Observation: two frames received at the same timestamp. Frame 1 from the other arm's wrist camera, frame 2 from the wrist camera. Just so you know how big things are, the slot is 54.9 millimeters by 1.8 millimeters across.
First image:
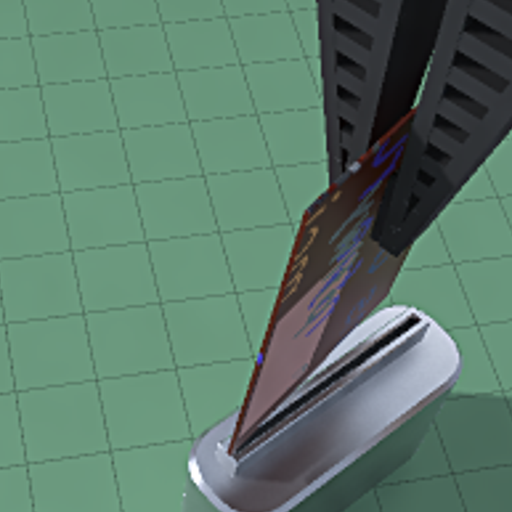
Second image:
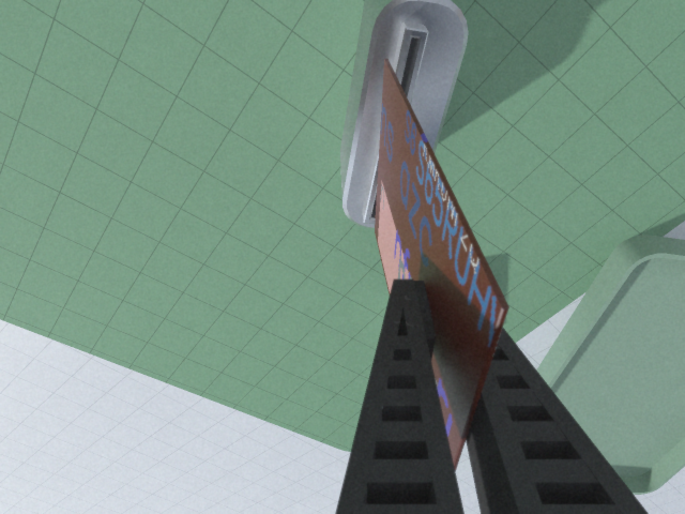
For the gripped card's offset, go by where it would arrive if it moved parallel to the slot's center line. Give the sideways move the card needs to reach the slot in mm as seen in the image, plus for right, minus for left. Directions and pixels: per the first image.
+4.5 mm
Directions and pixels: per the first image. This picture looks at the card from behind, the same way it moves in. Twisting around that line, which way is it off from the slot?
Counterclockwise.
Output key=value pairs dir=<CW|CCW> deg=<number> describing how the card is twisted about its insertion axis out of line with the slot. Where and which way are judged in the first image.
dir=CCW deg=9
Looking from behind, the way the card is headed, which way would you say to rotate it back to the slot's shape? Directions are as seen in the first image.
Clockwise.
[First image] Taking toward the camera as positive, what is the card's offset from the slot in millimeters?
1.8 mm
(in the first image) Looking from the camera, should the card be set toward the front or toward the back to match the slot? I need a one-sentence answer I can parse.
It should be set toward the back.
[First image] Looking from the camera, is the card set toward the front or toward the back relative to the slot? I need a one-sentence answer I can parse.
It is set toward the front.
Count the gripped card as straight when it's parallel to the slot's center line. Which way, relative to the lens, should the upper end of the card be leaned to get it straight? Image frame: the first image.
Away from the lens
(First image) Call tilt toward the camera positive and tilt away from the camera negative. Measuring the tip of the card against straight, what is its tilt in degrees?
-4°
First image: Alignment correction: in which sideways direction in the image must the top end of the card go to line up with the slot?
Left
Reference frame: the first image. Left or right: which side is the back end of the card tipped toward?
Right
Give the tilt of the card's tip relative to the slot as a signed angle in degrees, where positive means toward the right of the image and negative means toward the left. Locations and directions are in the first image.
-3°
